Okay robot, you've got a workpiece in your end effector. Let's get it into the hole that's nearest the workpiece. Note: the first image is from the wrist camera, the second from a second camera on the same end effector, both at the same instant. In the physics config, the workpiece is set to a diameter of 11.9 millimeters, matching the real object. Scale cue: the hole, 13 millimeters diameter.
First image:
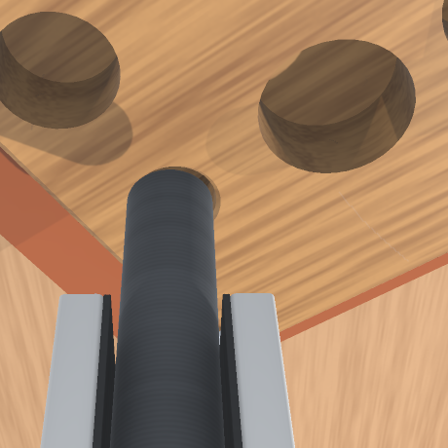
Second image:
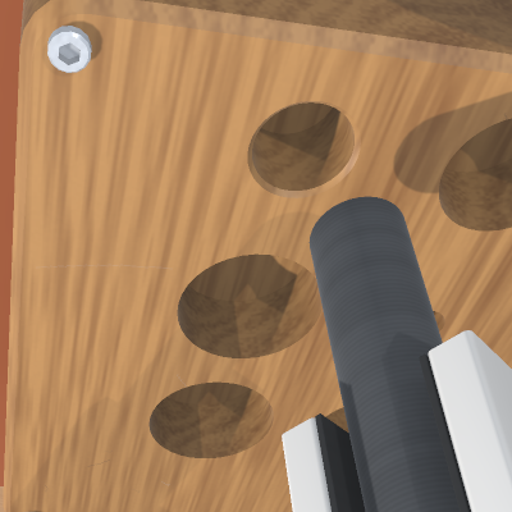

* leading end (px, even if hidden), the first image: [169, 200]
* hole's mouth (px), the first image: [174, 203]
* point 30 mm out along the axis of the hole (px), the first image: [176, 349]
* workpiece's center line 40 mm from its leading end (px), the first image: [167, 436]
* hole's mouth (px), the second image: [303, 152]
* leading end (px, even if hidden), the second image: [356, 231]
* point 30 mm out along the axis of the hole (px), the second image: [340, 327]
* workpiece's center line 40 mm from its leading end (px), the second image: [425, 498]
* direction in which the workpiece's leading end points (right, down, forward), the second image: [-0.06, -0.82, 0.57]
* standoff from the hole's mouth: 9 mm
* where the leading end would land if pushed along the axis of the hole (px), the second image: [344, 183]
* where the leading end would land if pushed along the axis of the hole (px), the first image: [169, 161]

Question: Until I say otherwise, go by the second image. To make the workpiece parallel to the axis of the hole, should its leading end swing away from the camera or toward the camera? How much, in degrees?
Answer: 0°

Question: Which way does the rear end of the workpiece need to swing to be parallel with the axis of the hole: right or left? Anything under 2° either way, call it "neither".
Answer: neither

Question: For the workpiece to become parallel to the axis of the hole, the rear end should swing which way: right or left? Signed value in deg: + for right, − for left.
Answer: -1

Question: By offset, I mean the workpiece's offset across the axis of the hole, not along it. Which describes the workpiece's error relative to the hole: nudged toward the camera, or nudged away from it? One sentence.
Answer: It's nudged away from the camera.
